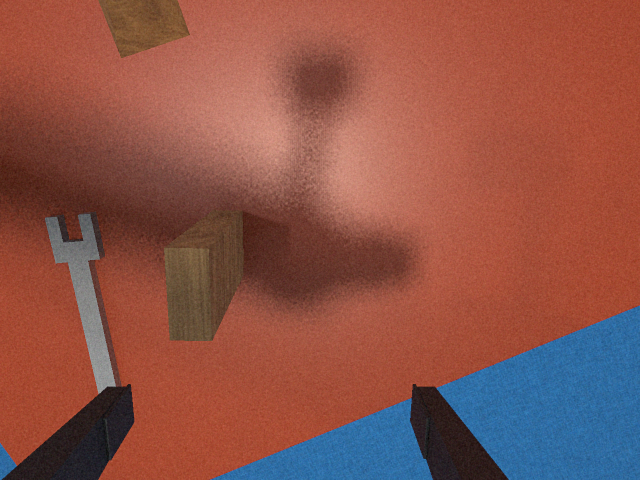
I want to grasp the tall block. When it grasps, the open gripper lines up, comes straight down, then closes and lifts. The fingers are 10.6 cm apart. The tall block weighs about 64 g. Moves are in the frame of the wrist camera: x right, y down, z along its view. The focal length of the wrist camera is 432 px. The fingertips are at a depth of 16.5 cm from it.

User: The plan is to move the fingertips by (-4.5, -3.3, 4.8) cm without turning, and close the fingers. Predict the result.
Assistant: It's held firmly, and lifts cleanly.
